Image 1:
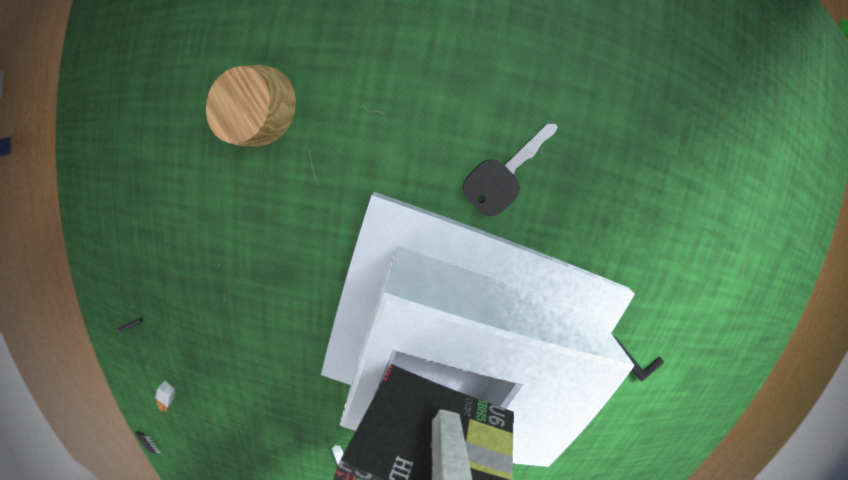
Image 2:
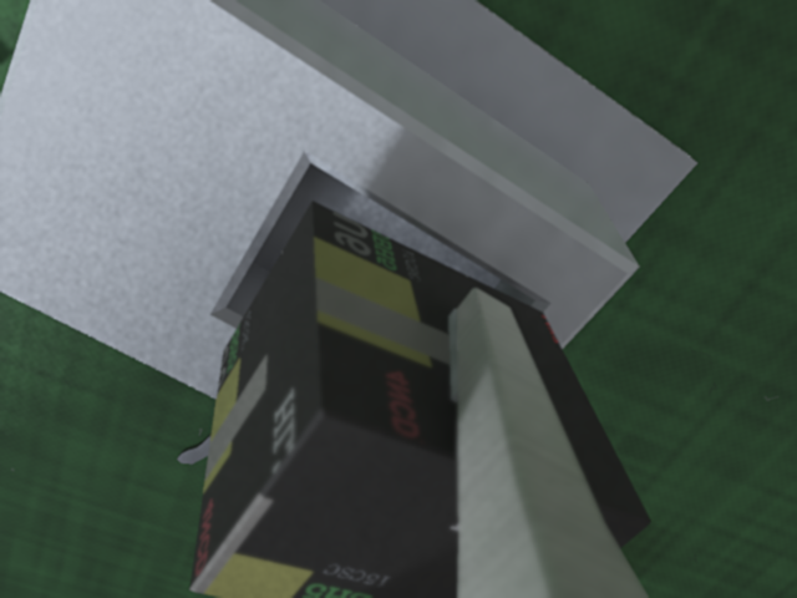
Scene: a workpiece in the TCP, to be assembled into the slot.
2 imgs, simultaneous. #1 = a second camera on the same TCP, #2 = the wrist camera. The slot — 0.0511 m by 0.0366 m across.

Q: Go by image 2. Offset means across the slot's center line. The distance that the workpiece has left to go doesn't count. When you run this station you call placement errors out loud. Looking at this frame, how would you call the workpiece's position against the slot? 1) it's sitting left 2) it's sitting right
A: 2
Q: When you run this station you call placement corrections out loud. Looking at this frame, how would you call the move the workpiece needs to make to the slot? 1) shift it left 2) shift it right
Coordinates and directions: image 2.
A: 1
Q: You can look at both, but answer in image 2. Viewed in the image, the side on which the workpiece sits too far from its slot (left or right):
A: Right
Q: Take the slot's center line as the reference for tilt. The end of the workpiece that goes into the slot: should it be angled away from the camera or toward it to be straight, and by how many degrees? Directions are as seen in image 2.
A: Away from the camera, 5°
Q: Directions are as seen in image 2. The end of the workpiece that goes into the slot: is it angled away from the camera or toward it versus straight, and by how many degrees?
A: Toward the camera, 5°
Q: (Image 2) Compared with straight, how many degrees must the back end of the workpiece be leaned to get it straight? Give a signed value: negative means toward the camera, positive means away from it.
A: -5°
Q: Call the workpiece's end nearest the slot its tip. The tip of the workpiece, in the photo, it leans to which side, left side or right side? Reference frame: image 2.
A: left
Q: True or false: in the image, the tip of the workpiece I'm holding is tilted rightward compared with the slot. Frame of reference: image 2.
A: False
